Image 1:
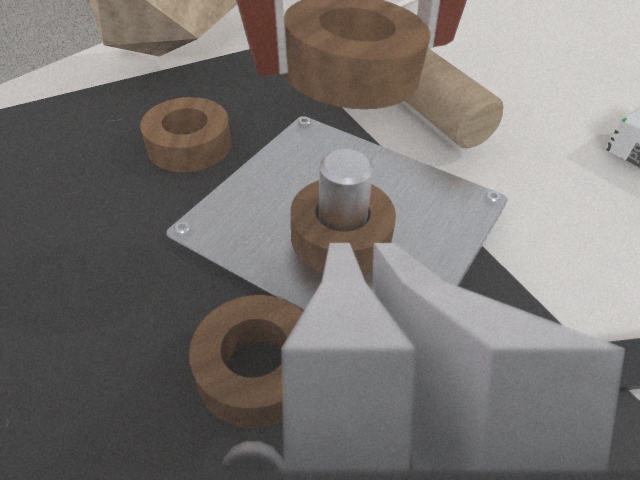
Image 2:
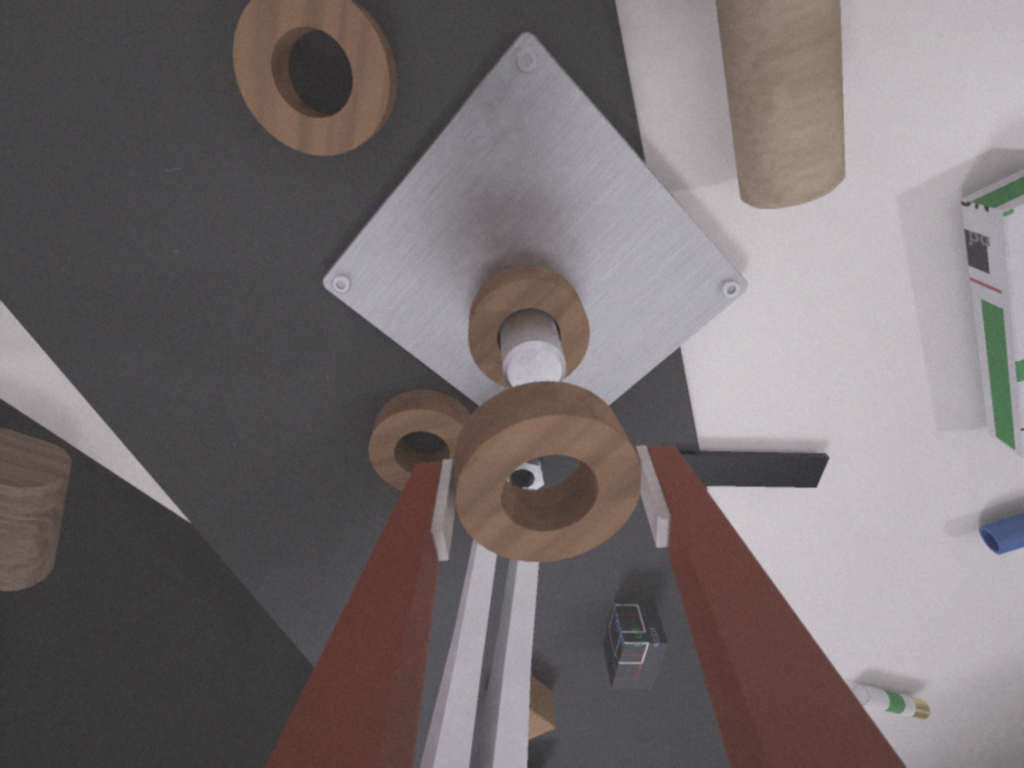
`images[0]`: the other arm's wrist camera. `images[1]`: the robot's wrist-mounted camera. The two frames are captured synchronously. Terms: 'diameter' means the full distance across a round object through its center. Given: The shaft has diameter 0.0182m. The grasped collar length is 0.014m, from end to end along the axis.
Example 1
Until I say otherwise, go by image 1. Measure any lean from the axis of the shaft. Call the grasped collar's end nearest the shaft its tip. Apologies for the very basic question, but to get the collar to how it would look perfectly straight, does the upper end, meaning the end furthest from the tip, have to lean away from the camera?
No
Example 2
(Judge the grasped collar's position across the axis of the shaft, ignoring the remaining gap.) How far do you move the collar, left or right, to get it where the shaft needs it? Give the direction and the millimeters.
0.9 mm right
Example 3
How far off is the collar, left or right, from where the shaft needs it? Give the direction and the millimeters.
0.9 mm left
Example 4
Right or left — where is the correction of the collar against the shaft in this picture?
Right
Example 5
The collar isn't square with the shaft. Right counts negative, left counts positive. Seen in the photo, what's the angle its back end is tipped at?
-4°
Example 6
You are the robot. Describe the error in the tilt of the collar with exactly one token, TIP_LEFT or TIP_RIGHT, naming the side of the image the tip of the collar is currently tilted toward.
TIP_LEFT
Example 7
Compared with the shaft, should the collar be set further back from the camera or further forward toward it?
Further back
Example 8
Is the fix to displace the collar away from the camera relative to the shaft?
Yes
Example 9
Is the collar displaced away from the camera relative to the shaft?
No
